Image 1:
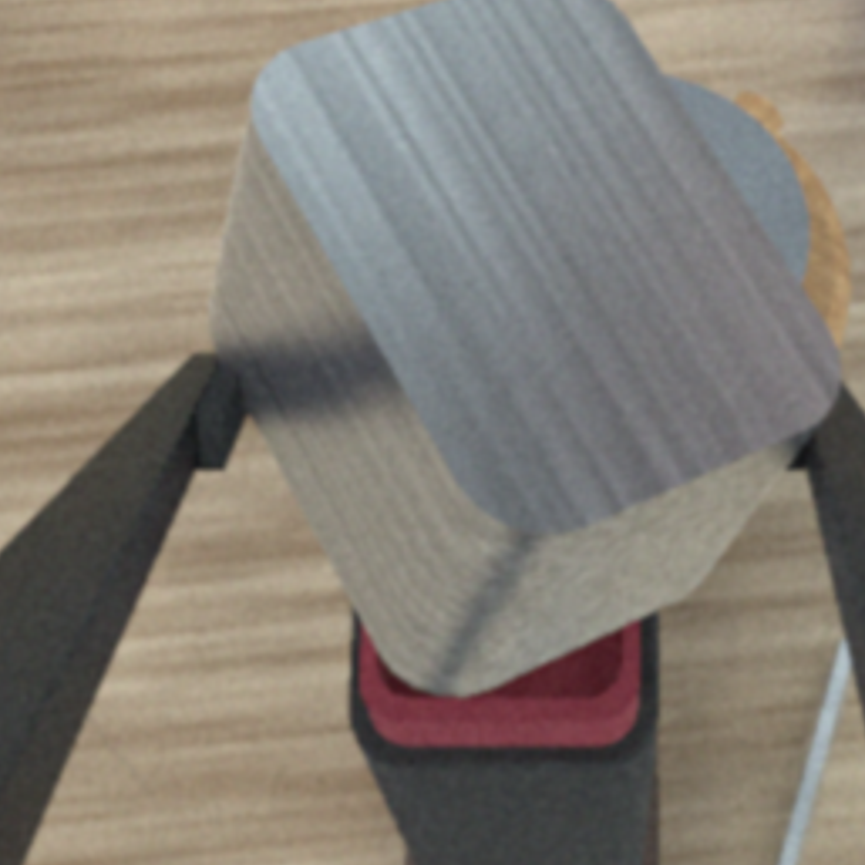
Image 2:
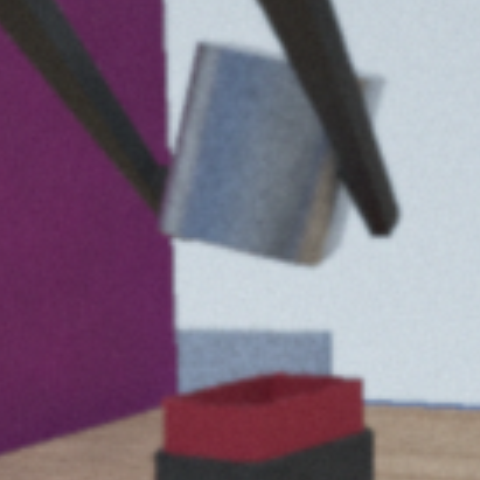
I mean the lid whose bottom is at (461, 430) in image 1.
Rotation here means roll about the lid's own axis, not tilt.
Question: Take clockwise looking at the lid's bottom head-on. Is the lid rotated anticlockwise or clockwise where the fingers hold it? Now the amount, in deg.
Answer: 31 degrees clockwise
